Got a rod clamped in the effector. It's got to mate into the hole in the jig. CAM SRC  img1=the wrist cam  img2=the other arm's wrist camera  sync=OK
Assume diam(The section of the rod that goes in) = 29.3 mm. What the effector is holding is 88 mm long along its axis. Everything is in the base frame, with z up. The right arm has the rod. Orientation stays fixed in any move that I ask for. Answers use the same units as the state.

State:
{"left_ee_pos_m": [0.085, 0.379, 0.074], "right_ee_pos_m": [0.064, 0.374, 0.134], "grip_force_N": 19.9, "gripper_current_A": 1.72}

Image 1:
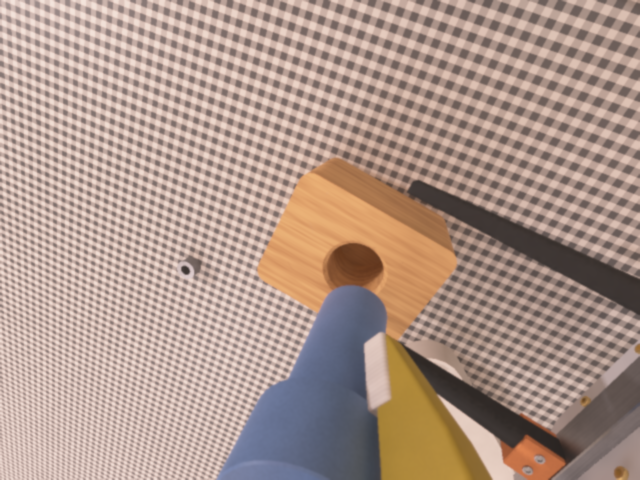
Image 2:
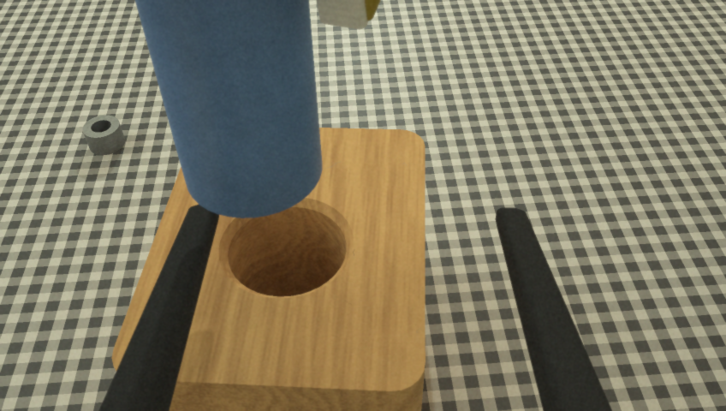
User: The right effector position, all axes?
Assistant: [0.064, 0.374, 0.134]

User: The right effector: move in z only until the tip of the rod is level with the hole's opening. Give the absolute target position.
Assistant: [0.064, 0.374, 0.104]

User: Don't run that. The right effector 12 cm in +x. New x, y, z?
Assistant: [0.184, 0.374, 0.134]
